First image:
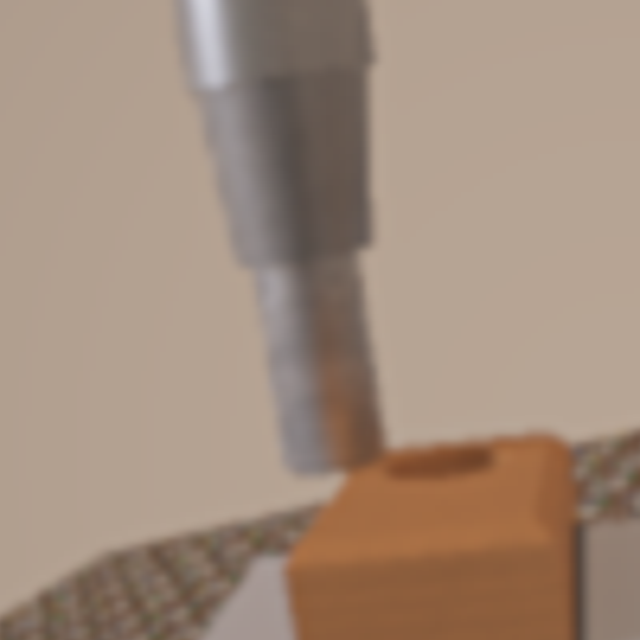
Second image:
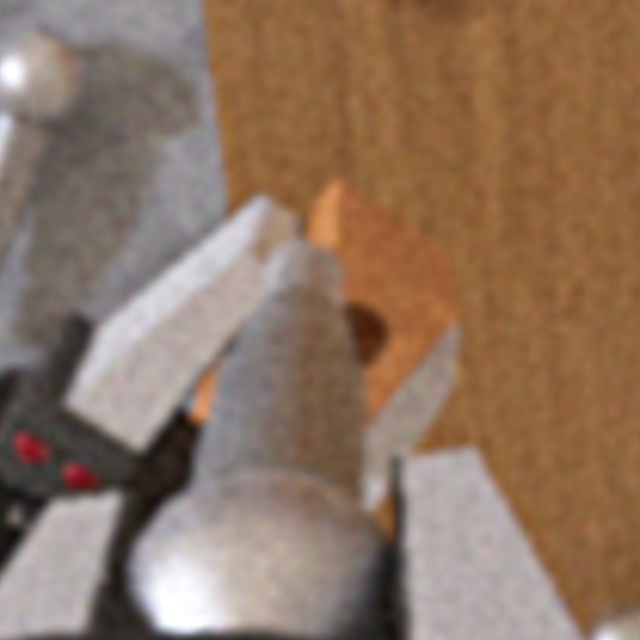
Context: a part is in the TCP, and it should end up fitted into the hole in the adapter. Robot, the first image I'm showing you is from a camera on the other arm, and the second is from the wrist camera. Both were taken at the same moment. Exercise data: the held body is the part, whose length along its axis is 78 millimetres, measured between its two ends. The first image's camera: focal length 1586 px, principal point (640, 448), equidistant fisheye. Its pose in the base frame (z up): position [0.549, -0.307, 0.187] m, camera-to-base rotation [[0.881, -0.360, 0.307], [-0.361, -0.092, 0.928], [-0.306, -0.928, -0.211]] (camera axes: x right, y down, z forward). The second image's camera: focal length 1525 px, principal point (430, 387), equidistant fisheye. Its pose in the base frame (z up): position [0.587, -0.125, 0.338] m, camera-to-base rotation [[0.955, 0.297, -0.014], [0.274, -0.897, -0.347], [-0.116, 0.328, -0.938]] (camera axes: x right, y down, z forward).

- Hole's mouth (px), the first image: (448, 463)
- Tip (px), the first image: (336, 462)
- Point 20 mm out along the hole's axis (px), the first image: (415, 209)
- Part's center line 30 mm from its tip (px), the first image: (282, 94)
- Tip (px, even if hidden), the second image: (304, 273)
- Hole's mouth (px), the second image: (351, 340)
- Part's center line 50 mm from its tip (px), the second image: (280, 491)
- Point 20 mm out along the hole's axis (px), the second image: (351, 417)
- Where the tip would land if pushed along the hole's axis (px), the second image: (304, 272)
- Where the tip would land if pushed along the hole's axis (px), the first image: (337, 465)

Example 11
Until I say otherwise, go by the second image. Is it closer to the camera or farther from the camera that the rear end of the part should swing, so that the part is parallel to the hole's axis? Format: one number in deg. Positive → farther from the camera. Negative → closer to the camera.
-1

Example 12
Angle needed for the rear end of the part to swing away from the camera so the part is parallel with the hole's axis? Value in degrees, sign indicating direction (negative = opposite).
-1

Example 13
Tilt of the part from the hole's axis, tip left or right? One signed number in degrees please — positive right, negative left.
1

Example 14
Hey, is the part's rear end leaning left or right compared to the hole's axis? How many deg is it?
Left, 1°

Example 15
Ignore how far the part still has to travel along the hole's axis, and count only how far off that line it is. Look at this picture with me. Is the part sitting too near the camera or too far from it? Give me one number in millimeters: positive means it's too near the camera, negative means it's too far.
+8.6 mm
